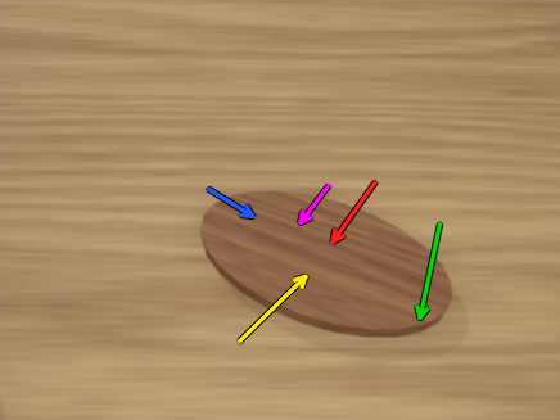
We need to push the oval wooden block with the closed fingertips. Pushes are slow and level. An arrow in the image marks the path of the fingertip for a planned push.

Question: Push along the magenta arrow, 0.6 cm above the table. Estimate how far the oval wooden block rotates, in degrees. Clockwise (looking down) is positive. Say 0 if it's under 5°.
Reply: -18
